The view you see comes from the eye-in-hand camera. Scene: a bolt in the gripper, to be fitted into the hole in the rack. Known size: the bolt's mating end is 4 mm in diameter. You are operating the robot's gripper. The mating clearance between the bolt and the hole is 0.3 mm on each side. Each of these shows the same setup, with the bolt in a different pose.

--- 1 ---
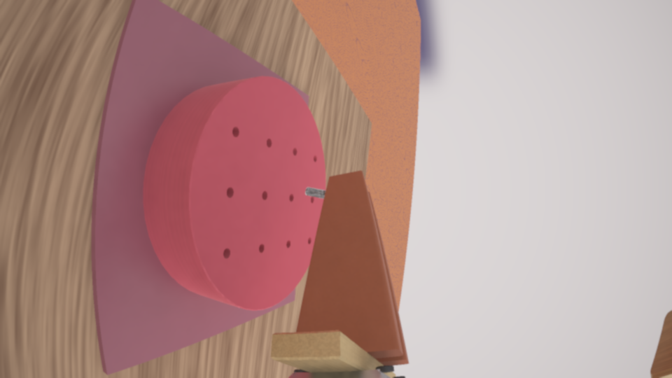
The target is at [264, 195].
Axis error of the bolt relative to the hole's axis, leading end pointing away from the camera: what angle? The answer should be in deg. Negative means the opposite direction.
6

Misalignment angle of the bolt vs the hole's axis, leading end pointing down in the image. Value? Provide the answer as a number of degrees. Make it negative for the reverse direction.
-7

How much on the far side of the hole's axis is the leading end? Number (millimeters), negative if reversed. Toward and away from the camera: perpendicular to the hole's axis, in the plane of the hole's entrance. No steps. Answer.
-1
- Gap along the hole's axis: 24 mm

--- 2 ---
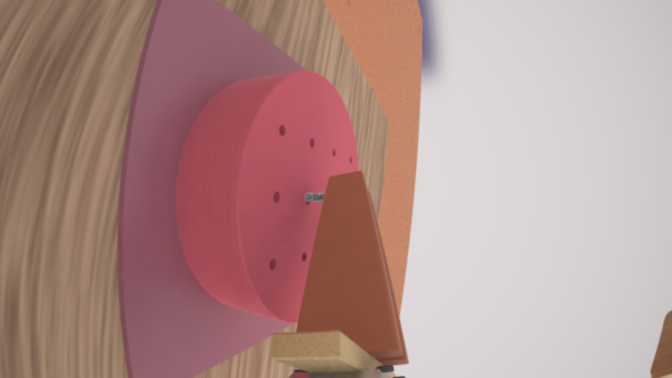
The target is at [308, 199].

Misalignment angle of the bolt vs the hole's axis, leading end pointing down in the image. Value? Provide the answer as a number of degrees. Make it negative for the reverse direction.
1

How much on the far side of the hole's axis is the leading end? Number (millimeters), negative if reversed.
-2
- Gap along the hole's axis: 0 mm

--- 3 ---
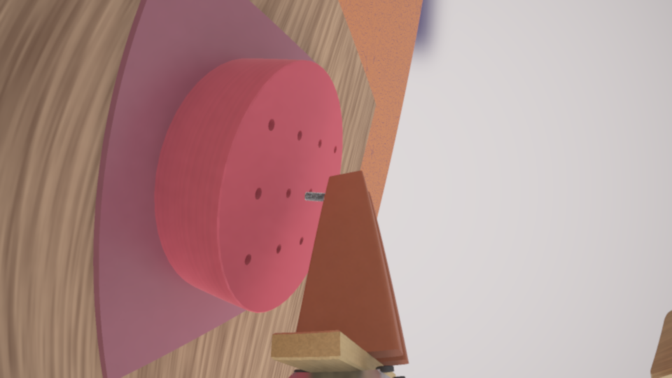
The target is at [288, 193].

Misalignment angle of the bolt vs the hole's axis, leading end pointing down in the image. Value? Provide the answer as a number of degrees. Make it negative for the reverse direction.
8

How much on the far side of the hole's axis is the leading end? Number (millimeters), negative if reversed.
3
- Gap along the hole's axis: 7 mm

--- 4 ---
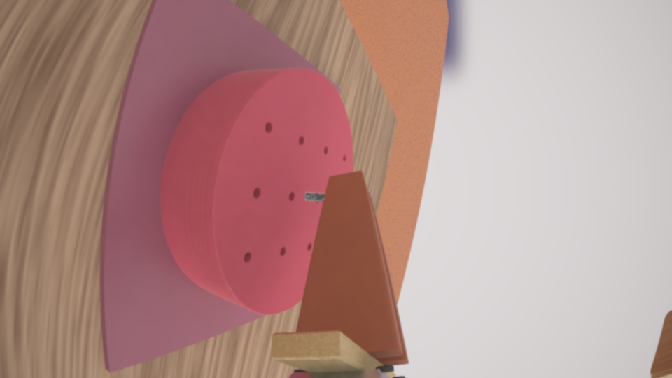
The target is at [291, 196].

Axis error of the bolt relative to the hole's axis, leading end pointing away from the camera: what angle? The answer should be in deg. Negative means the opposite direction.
-1

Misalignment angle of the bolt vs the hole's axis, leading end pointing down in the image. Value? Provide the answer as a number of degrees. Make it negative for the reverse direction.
6

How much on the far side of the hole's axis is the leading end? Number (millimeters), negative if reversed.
0
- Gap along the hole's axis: 8 mm

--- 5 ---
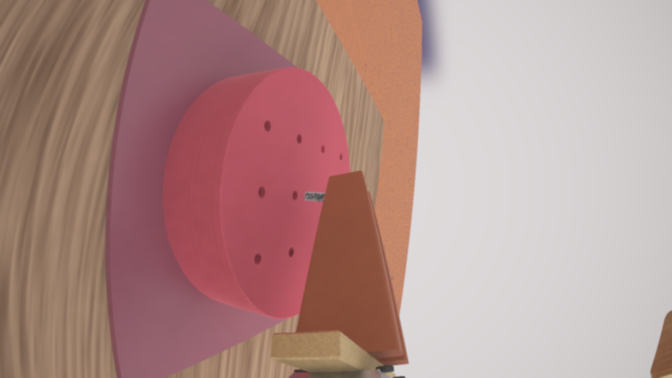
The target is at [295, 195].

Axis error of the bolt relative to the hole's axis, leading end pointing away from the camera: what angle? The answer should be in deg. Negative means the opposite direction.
0

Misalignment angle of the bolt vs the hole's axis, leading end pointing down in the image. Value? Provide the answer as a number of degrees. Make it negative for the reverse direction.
0

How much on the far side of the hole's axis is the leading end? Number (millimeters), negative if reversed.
0
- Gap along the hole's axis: 6 mm

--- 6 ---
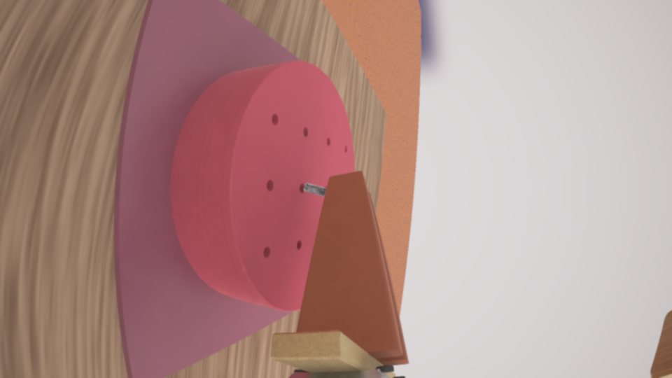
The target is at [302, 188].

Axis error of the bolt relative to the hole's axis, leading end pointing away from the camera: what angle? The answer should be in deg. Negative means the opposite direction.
4

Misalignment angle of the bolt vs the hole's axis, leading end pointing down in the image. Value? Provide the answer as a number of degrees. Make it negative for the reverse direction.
-11

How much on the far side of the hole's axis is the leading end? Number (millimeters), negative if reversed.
-1
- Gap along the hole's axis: 2 mm

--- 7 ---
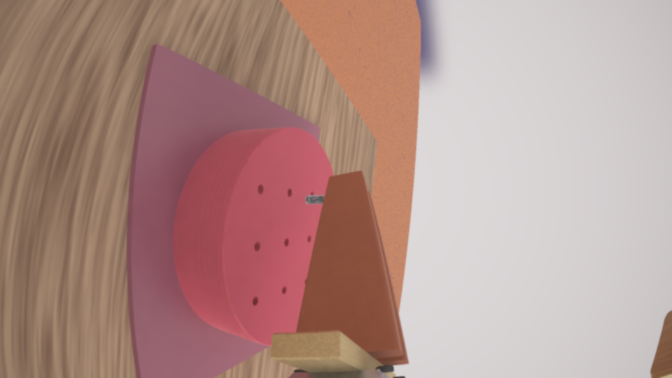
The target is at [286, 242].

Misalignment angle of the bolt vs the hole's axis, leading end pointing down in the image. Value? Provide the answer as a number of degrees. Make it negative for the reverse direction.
4

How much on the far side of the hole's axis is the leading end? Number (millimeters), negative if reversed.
-20
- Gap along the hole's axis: 20 mm

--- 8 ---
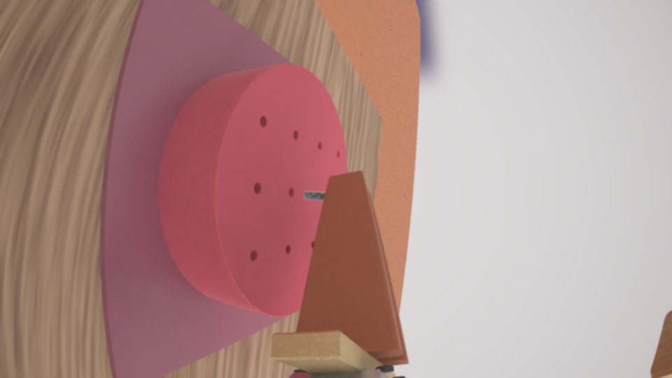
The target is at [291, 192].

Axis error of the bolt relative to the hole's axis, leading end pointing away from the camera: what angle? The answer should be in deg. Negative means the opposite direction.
-2

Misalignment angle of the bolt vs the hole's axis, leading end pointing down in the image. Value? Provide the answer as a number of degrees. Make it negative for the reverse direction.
-1

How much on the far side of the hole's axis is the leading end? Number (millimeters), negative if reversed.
1
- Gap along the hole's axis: 7 mm
